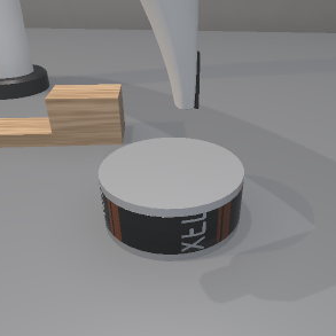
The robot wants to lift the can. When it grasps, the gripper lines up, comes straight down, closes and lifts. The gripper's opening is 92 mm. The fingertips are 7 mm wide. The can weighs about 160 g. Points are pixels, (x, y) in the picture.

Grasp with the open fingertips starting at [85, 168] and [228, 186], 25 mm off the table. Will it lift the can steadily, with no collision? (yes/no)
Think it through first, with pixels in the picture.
Way in: a finger hits the can at [232, 169].
Answer: no
